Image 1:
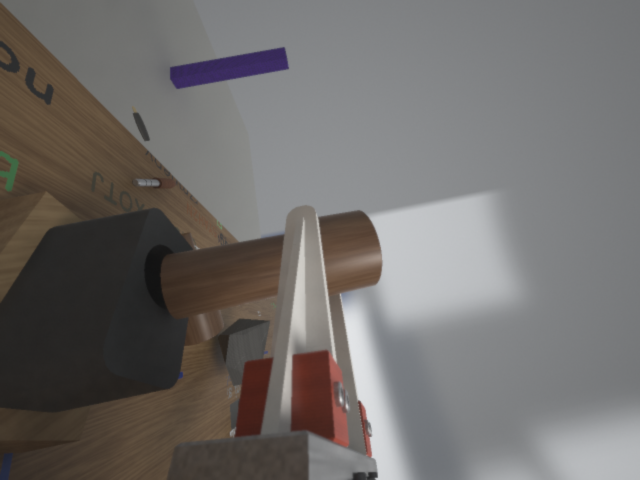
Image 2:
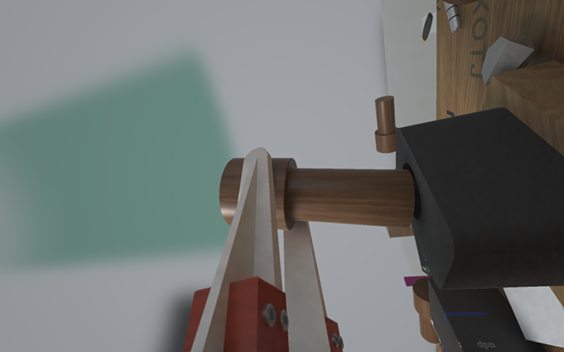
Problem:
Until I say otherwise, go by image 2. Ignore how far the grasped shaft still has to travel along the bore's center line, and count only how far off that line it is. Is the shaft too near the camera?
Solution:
Yes
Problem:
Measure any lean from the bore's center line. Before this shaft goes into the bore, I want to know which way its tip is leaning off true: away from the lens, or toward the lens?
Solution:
Away from the lens
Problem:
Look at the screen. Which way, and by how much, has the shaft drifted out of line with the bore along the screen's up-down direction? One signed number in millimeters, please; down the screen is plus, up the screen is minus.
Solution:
+3.4 mm
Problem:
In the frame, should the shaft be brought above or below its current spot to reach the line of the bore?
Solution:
Above
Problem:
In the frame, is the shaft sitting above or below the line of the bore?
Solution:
Below
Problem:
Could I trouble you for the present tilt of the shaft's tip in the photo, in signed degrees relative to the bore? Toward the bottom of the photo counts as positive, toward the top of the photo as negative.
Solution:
+11°
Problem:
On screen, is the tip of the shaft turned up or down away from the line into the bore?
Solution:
down
